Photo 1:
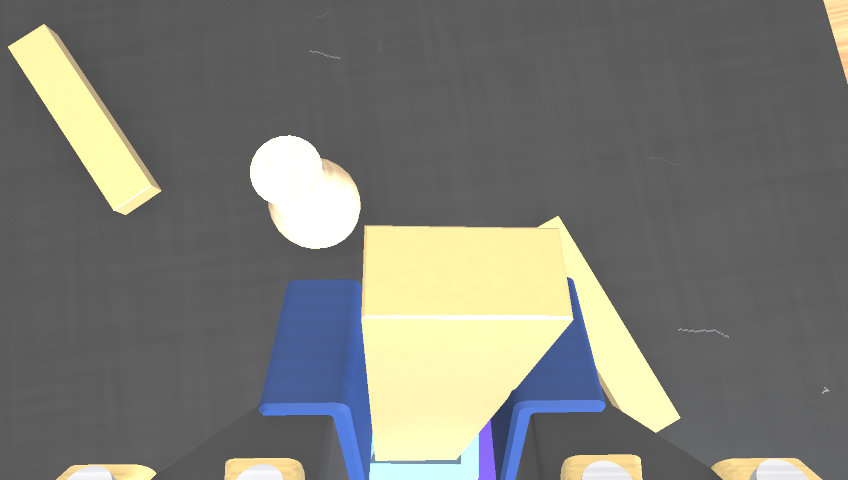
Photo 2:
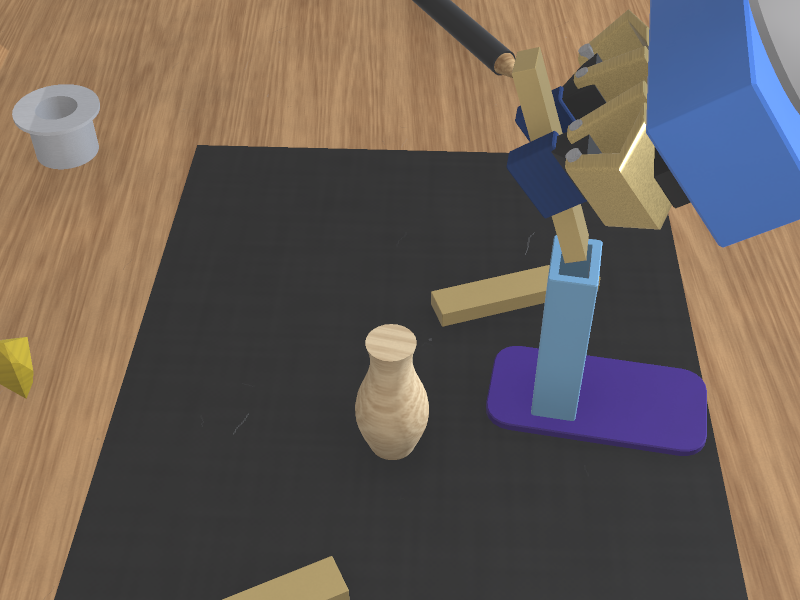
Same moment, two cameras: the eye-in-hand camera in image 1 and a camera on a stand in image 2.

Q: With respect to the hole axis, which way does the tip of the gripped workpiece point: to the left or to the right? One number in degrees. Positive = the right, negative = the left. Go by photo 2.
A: 18.9
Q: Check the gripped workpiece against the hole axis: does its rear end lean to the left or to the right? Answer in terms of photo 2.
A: Left
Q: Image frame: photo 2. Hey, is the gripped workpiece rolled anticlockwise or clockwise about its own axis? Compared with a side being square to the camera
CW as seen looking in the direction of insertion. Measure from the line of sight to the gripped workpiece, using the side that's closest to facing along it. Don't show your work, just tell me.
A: Clockwise
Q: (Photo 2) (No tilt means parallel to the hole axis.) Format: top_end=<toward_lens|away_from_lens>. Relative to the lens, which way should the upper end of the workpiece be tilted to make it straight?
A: top_end=toward_lens
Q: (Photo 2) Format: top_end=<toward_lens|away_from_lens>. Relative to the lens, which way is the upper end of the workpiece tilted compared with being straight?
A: top_end=away_from_lens
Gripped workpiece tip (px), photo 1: (415, 439)
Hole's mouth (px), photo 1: (414, 435)
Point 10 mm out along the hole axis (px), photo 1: (413, 445)
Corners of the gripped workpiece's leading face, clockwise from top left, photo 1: (376, 419), (454, 418), (456, 459), (375, 461)
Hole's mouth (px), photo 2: (575, 259)
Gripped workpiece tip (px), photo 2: (577, 249)
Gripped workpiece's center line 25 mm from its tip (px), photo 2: (561, 190)
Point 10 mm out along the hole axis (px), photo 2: (578, 238)
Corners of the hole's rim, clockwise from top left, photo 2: (563, 241), (592, 244), (589, 278), (558, 274)
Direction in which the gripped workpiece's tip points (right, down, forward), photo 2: [0.31, 0.77, 0.56]
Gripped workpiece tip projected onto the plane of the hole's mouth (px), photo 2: (575, 258)
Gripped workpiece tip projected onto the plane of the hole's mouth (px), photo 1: (416, 435)
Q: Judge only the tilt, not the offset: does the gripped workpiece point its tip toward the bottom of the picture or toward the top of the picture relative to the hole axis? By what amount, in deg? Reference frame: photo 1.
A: Down, 18.9 degrees
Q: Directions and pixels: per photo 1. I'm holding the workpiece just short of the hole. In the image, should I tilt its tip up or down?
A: Up
